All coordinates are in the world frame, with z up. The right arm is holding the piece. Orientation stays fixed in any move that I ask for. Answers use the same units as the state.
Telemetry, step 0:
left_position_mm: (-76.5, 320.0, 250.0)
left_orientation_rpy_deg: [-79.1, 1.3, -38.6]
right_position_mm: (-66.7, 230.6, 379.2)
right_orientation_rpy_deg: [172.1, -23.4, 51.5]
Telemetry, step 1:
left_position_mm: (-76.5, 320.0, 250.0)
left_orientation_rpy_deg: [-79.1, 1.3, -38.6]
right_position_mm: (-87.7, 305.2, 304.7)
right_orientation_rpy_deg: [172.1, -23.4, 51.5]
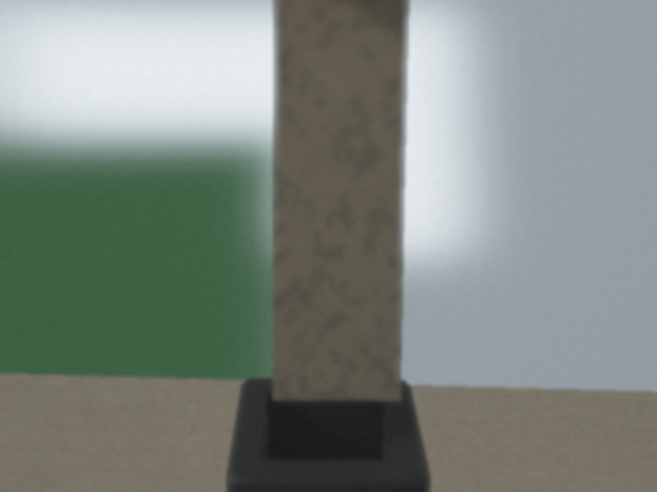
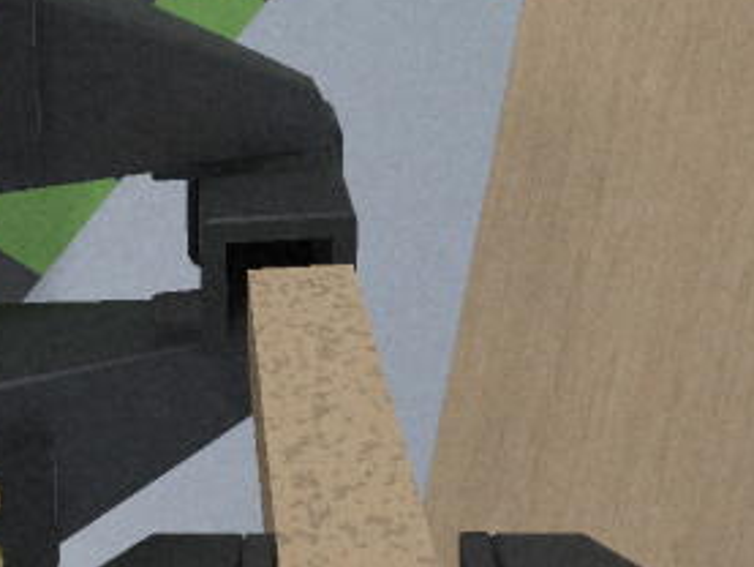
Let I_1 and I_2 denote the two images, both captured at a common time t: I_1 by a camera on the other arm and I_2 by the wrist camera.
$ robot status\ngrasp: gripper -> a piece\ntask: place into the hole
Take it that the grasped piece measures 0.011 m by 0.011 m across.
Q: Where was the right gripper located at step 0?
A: (-66.7, 230.6, 379.2)
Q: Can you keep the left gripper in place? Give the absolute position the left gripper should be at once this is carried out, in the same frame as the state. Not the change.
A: (-76.5, 320.0, 250.0)
